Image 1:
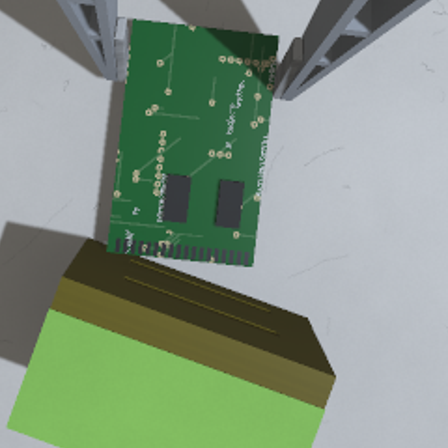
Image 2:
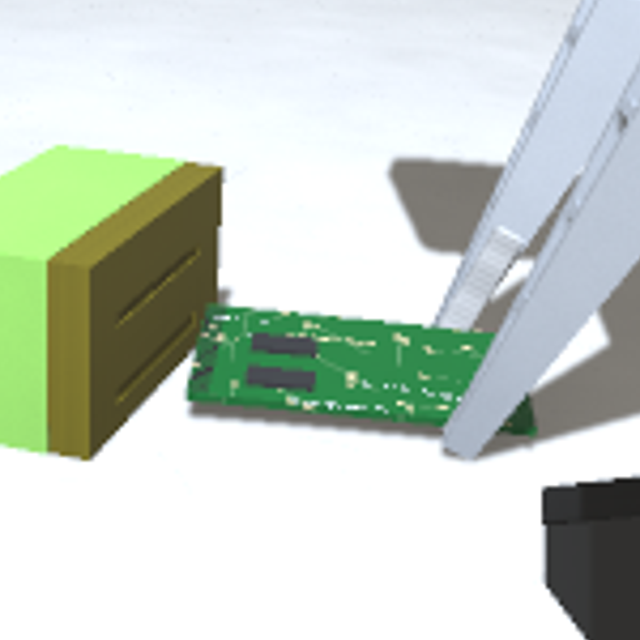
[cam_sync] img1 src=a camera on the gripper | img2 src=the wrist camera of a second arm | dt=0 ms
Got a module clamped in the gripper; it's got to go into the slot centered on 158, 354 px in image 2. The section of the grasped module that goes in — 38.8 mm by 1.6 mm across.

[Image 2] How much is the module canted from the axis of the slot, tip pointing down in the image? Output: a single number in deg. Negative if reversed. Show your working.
Tip at [196, 349]
50 mm back along its center line: [464, 376]
If it were straight, that would be at [462, 398]
The difference has a component of 23.4 px up in the image
At about 5.48 px/mm, that's 23.4 / 5.48 = 4.3 mm
Its back end leans asin(4.3 / 50) = 5° that way, so its tip points down in the image
Answer: +5
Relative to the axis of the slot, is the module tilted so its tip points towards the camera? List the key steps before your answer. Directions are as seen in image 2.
If it were straight, the module would be seen about 73° from end-on
It's seen about 86° from end-on
Its back end leans 86 - 73 = 13° away from the camera, so its tip points towards the camera
Answer: yes
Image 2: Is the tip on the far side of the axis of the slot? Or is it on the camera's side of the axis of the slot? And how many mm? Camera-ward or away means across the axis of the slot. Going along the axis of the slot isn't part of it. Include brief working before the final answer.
Image 2: tip at [196, 349], slot at [158, 354]
Image 1: tip at [179, 259], slot at [200, 286]
Let g be the gap along the axis, d the offset away from image 2's camera, and s the offset downward in image 2
s ≈ -2.2 mm
In image 2 it looks 6.8 mm out along the axis: 0.95 g + 0.32 d = 6.8
In image 1 it looks -7.7 mm across the axis (right is positive): -0.95 d + 0.3 s = -7.7
Solving: g = 4.7 mm, d = 7.4 mm
Answer: far side, 7.4 mm
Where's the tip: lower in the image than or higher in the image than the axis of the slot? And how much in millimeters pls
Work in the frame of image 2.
higher, 2.2 mm
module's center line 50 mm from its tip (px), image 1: [201, 71]
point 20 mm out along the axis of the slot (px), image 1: [227, 215]
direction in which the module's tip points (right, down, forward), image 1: [-0.11, 0.99, 0.01]
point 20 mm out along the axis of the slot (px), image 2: [263, 373]
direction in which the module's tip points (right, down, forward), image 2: [-0.99, -0.10, 0.04]
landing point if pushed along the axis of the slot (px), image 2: [173, 345]
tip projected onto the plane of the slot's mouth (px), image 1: [173, 275]
